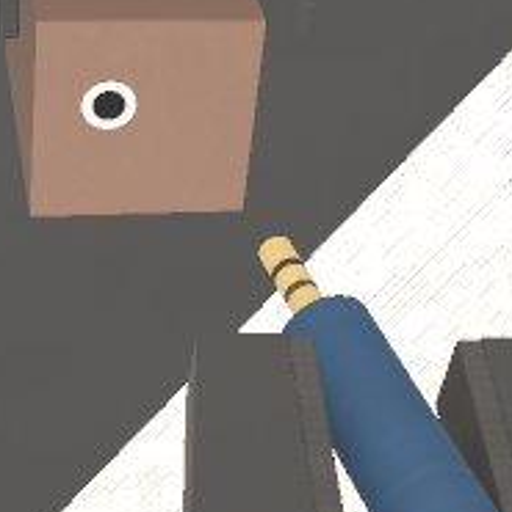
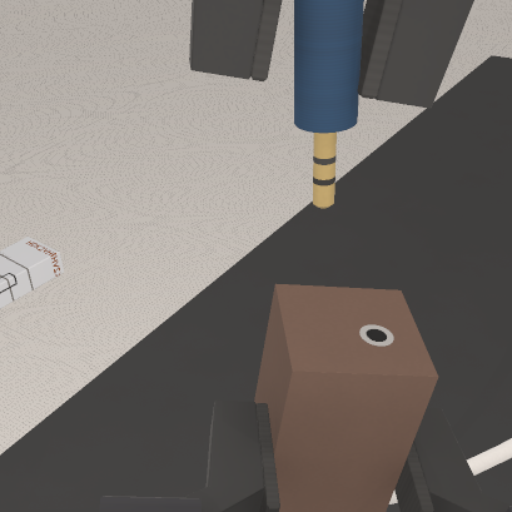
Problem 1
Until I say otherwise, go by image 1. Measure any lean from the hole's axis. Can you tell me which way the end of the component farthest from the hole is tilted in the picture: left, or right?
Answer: Right
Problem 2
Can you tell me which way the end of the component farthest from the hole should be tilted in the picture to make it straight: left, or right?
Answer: Left
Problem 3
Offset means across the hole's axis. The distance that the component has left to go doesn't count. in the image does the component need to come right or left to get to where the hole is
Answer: left
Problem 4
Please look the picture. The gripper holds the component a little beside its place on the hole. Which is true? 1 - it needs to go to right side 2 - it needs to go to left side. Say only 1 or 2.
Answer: 2
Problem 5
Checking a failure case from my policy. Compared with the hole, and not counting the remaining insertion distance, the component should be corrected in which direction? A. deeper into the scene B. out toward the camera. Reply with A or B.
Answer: B
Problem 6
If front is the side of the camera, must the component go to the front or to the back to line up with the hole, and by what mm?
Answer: To the front, 7.3 mm.
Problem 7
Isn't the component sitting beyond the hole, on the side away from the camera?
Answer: Yes
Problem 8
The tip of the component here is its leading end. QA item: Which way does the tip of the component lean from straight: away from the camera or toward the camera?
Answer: The tip leans 5° toward the camera.
